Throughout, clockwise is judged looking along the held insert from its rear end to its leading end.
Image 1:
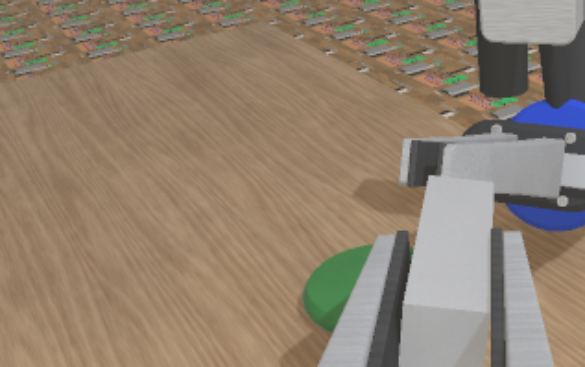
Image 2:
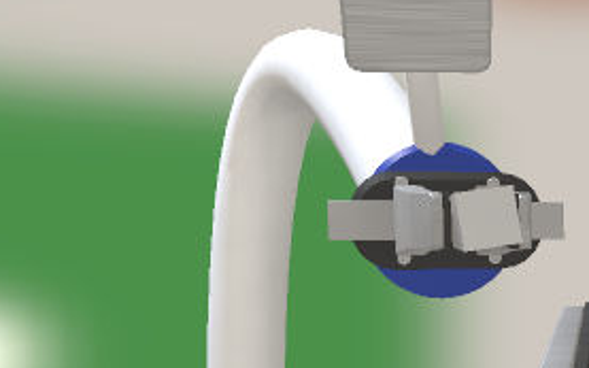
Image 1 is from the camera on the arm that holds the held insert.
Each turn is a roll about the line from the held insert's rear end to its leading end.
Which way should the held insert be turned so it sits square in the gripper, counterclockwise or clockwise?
Counterclockwise

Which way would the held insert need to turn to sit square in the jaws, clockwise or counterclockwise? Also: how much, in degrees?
Counterclockwise, 9 degrees
